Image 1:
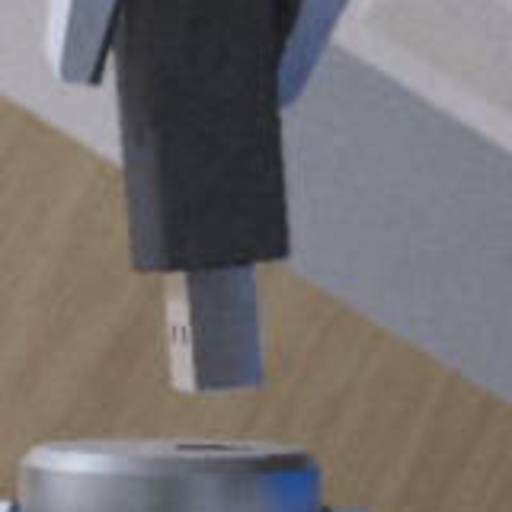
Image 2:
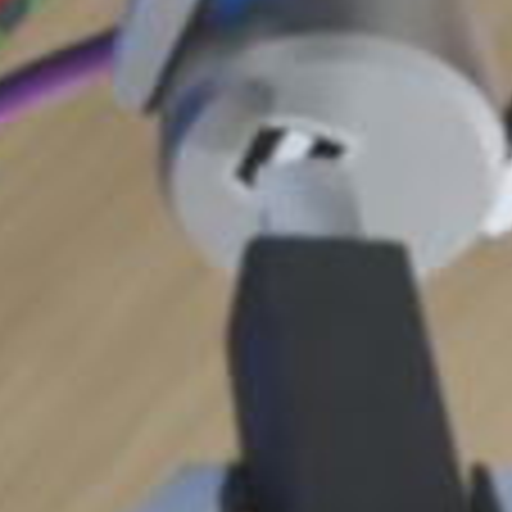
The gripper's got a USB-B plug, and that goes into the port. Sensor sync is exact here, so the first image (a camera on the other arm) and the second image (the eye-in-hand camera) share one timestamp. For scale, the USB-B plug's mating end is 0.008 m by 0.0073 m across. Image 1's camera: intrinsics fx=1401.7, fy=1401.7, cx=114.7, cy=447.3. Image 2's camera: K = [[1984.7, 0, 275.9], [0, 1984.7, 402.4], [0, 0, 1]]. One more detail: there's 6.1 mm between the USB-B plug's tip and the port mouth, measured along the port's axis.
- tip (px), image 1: (219, 388)
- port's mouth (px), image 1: (214, 448)
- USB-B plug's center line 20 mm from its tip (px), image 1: (202, 184)
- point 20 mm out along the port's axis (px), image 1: (217, 249)
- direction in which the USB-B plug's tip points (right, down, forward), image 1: [0.09, 0.99, 0.13]
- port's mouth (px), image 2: (287, 165)
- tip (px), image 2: (295, 193)
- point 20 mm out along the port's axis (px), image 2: (288, 331)
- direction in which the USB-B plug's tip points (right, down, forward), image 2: [-0.11, -0.72, 0.68]
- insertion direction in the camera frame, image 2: [0.00, -0.74, 0.67]
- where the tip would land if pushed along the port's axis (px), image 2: (295, 145)
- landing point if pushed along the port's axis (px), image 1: (218, 449)
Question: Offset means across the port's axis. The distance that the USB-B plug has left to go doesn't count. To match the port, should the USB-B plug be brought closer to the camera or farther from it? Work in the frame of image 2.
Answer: Farther
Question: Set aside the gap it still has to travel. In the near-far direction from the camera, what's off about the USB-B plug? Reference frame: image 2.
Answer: It's too near the camera.
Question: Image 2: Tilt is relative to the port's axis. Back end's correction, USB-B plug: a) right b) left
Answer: b
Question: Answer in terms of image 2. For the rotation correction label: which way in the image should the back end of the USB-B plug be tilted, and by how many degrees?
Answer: Left, 7°
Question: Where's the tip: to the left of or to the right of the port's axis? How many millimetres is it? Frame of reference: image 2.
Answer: 0.7 mm right
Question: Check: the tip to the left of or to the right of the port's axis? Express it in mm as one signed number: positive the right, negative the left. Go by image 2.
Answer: 0.7
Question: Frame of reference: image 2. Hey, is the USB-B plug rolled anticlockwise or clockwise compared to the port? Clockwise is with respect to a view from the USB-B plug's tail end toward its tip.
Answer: anticlockwise
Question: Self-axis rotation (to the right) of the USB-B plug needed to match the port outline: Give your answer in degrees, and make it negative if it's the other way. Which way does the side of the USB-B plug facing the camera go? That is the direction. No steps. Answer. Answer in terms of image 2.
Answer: 15
